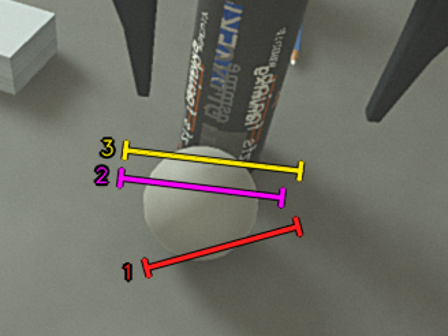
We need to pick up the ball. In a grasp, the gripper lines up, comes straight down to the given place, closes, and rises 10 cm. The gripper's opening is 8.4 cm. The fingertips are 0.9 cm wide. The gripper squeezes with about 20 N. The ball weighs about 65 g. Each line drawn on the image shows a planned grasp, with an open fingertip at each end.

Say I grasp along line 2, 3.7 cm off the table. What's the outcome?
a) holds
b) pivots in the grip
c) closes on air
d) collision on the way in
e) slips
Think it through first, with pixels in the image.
Open fingertips: (120, 177) and (282, 197)
Way in: clear.
The fingers overlap it by 2.3 cm from their tips.
Width at the pads: 5.6 cm
Once gripped, the pads press on it about 15° from head-on.
Weight: about 65 g
Center of mass: (199, 203), 0.4 cm horizontally from the middle of where it's gripped
The pads can hold that.
Answer: a
